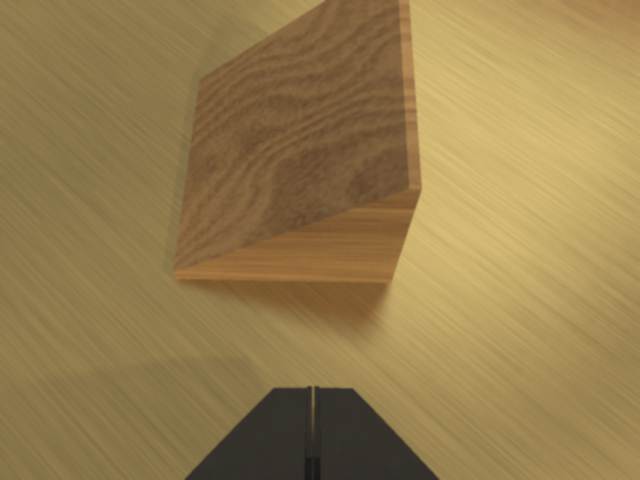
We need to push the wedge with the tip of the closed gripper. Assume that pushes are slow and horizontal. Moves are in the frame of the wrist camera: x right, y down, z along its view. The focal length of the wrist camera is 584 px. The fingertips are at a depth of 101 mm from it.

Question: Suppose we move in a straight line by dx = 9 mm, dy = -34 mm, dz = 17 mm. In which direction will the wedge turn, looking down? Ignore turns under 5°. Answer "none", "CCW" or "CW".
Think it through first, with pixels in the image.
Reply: The push goes from (313, 423) to (357, 225).
In the image, it goes mostly up.
The center of mass is at (317, 143).
The push's line passes right of the center of mass.
Pushing up, right of the center of mass, turns it counterclockwise.
Answer: CCW
